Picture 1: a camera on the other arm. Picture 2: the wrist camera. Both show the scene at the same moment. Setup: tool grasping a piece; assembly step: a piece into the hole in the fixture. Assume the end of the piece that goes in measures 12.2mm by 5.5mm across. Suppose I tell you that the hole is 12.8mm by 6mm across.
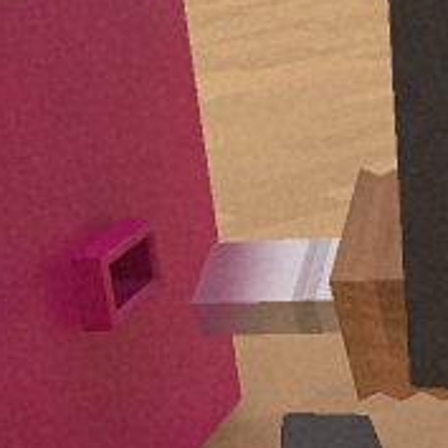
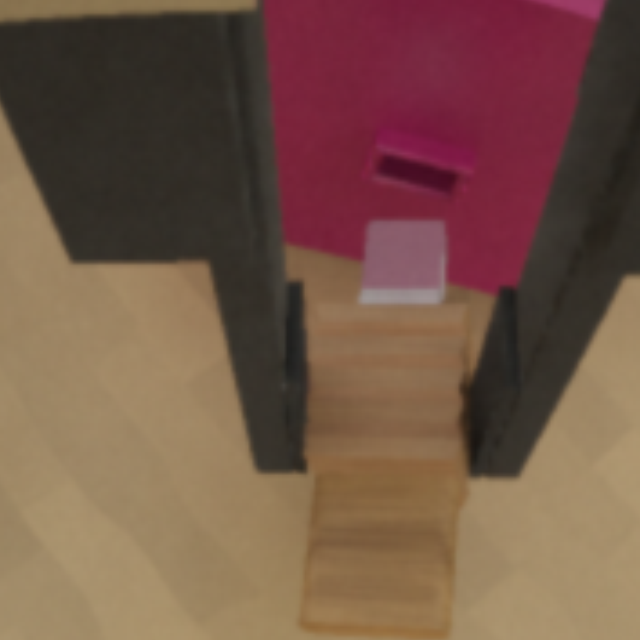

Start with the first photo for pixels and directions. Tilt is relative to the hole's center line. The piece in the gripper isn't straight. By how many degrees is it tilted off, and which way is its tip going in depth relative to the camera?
3.3°, tip toward the camera
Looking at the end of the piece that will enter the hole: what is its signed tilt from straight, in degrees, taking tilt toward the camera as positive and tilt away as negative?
3.3°
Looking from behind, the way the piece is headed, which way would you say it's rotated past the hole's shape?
Counterclockwise.
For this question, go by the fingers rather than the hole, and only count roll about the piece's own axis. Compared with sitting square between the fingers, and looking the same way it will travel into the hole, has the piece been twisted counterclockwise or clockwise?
counterclockwise
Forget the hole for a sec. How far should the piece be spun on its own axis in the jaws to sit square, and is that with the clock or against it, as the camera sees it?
10.1 degrees with the clock
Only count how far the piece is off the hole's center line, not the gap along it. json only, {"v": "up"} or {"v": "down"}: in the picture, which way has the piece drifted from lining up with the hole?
{"v": "down"}
